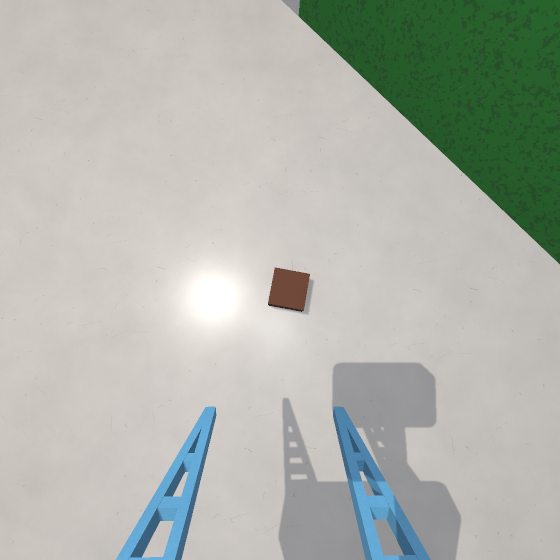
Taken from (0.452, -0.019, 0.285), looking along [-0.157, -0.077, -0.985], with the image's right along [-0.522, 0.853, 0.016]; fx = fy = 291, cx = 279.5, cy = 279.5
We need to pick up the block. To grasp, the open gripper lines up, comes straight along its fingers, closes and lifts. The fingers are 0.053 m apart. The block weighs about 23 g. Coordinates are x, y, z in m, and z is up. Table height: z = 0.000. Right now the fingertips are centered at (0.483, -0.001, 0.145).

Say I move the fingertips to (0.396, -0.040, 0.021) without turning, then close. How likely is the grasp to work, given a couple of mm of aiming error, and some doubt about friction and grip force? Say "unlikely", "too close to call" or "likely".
unlikely

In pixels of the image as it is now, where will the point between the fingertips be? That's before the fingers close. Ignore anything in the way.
(288, 266)

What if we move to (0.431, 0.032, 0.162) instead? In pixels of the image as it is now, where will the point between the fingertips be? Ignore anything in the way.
(408, 352)

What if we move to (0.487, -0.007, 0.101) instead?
(263, 392)
